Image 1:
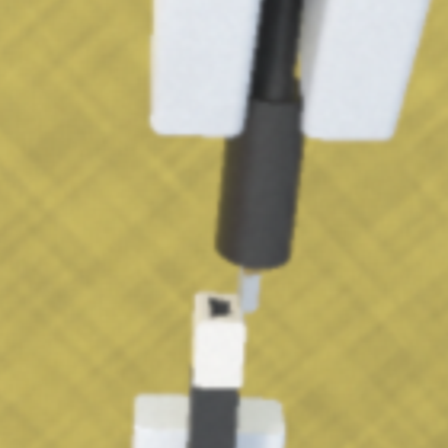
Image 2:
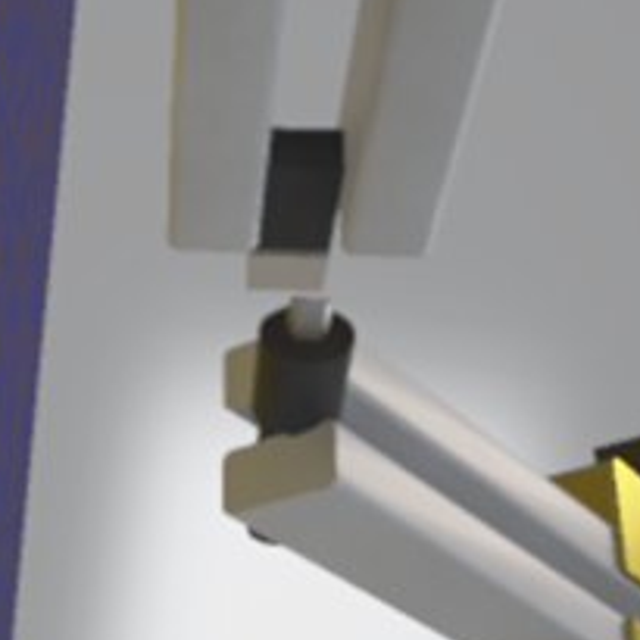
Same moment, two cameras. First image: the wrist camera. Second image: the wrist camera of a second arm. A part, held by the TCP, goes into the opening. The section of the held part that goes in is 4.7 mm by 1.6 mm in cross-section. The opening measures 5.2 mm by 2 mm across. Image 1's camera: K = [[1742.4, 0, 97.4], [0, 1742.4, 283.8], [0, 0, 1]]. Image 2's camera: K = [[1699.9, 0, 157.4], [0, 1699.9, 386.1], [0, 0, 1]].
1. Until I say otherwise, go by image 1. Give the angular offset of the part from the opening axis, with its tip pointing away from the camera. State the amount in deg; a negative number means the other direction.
1
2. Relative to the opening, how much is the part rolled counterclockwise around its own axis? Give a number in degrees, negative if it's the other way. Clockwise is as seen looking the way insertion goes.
2
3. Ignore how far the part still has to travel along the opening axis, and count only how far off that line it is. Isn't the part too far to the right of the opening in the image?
Yes
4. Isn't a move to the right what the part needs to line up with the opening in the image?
No
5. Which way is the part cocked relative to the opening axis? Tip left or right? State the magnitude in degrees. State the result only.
left, 2°
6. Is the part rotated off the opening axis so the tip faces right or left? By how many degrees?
left, 2°
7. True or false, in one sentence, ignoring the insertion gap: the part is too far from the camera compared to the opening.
False, it is not too far from the camera.
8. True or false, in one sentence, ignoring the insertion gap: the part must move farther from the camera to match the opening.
True, it must move farther from the camera.
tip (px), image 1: [246, 304]
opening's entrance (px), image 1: [219, 307]
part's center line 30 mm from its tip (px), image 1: [277, 17]
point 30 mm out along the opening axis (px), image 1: [239, 25]
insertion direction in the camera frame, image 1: [-0.03, 0.92, 0.39]
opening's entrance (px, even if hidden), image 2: [283, 273]
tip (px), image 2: [311, 303]
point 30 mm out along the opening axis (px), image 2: [264, 403]
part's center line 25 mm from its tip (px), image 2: [295, 415]
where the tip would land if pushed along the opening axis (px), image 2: [313, 294]
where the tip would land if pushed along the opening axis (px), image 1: [245, 321]
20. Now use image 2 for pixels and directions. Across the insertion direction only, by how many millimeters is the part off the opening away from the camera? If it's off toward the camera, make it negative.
-2.0 mm
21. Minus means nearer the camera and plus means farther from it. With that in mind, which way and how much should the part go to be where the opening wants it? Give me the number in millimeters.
+2.0 mm
